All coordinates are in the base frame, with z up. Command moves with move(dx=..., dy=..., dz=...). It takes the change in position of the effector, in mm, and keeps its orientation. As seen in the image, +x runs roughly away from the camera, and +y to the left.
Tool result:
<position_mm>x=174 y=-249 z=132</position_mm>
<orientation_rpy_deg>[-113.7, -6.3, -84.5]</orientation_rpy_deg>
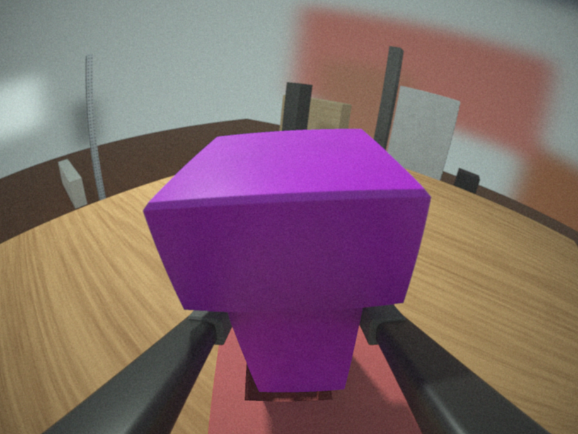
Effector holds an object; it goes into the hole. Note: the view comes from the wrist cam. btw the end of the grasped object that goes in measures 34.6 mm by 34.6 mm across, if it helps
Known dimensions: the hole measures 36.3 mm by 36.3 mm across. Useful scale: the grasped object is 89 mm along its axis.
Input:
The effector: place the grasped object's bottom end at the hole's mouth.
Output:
move(dx=-3, dy=5, dz=-4)
